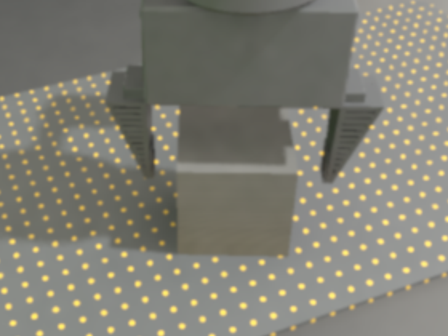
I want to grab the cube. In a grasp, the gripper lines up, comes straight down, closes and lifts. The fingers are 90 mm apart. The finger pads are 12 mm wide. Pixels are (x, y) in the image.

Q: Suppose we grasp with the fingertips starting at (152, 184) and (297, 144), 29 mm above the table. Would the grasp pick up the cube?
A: Yes.
